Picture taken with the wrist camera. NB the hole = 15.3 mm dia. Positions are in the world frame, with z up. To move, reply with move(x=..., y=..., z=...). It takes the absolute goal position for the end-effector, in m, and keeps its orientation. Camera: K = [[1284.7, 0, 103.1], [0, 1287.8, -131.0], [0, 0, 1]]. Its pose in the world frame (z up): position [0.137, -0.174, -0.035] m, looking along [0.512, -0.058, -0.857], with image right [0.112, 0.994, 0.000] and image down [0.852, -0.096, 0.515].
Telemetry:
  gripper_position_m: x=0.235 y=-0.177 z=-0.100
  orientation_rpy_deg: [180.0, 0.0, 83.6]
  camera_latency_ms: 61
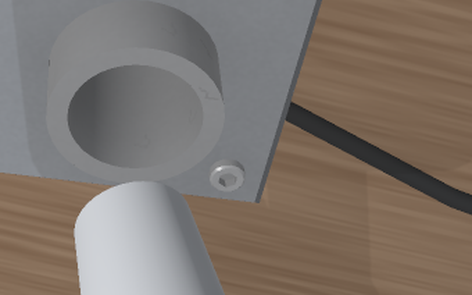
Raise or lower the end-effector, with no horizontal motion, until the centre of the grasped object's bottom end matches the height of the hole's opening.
move(x=0.235, y=-0.177, z=-0.118)

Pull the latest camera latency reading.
61 ms
